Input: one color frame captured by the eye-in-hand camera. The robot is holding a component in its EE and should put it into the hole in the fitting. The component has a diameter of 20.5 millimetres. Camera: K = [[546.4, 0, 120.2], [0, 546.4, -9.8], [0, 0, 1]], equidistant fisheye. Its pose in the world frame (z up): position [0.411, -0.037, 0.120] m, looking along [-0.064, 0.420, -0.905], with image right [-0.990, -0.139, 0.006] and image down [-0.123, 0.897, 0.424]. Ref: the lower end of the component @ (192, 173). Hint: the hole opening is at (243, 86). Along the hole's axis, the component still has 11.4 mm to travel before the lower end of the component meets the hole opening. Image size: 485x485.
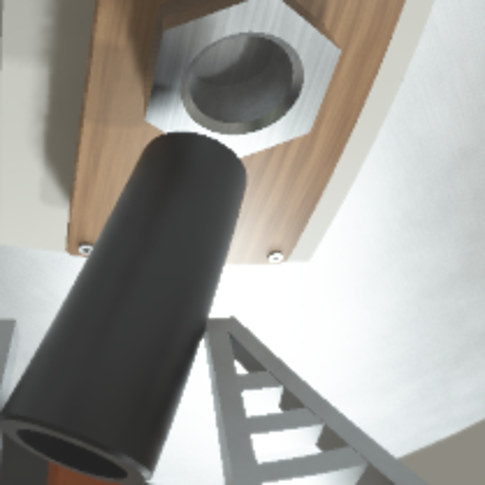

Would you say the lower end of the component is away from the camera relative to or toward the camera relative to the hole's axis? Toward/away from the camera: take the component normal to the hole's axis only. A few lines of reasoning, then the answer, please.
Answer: Tip at (192, 173), hole at (243, 86)
Gap along the axis ≈ 11.4 mm
Pushed straight in, it lands at (186, 134)
Its miss has a component of 32.5 px away from the camera
Scale that way ≈ 3.93 px/mm
Offset = 32.5 / 3.93 = 8.3 mm
=> Away
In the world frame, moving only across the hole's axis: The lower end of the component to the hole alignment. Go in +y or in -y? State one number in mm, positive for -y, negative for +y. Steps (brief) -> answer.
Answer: Move right ≈ 13.1 mm, along [-0.91, -0.41, 0.00]
Move away from the camera ≈ -8.3 mm, along [-0.41, 0.91, 0.00]
y: 13.1 × -0.41 + -8.3 × 0.91 = -12.9 mm
=> +12.9
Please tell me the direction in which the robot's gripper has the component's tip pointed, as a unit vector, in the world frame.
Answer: [-0.35, -0.06, -0.94]
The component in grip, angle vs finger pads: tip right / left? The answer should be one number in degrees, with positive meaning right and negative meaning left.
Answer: +21
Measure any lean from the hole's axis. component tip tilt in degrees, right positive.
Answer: 20
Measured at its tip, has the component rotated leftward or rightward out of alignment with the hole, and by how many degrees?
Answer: Rightward, 20°
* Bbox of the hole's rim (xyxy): [190, 40, 295, 128]
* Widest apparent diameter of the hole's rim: 108 px
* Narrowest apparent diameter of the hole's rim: 85 px
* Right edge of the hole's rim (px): (295, 72)
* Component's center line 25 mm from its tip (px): (150, 280)
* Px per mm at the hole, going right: 5.2
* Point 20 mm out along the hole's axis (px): (266, 156)
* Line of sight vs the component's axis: 46°
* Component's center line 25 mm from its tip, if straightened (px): (209, 284)
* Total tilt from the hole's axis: 21°
